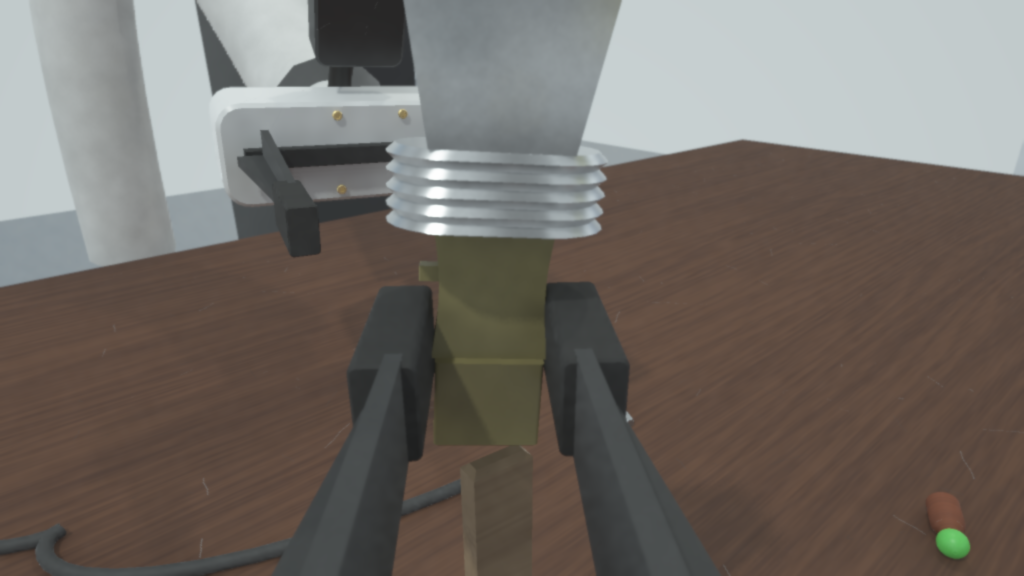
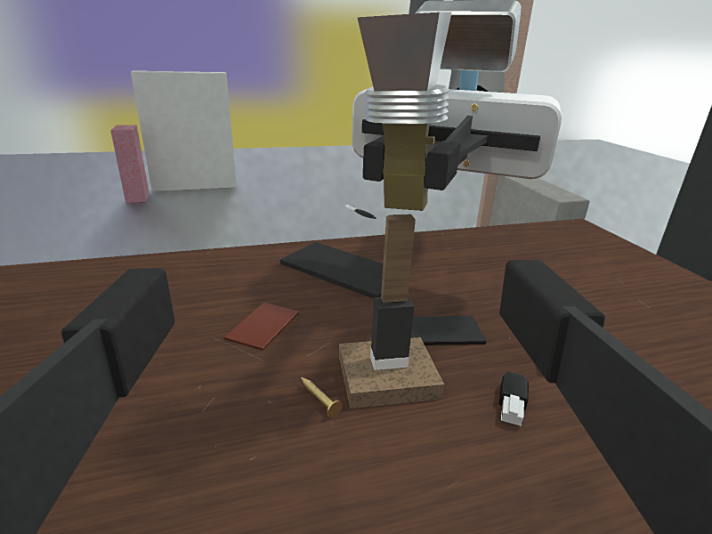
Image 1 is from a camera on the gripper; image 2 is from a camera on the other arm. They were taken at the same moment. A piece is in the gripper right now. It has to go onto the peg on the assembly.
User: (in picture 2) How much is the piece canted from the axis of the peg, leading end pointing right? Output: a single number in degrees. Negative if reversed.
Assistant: +4.6
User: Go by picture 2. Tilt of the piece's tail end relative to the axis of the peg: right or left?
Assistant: left
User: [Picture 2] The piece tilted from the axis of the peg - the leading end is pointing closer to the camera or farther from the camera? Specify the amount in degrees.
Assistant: farther, 2.6 degrees
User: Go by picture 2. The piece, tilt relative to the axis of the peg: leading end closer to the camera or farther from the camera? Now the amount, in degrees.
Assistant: farther, 2.6 degrees
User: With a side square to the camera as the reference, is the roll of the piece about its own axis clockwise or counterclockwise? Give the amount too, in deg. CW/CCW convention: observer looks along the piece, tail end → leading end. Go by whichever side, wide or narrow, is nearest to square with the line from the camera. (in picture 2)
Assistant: clockwise, 13.7 degrees
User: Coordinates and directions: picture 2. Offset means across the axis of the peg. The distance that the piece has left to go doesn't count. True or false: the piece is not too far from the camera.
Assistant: True
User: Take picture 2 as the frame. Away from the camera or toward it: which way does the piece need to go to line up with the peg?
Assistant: away
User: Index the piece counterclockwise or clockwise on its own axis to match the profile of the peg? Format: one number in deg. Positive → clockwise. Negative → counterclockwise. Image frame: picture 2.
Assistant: -29.2
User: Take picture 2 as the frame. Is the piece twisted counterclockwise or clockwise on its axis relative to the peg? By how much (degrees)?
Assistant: clockwise, 29.2 degrees
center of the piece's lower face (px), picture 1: x=484, y=429
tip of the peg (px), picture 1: x=496, y=456
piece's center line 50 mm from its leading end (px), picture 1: x=495, y=199
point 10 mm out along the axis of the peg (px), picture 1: x=496, y=417
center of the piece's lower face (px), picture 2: x=405, y=205
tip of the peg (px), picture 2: x=401, y=215
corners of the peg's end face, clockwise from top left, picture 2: x=389, y=214, x=410, y=214, x=412, y=216, x=390, y=216
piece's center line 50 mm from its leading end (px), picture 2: x=406, y=109
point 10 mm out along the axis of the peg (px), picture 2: x=402, y=198
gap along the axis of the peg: 6 mm
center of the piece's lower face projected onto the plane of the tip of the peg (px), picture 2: x=404, y=216
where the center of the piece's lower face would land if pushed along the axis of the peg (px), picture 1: x=485, y=454
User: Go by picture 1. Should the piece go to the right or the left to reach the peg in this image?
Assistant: The right
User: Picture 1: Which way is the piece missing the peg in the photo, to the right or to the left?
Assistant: It's missing it to the left.
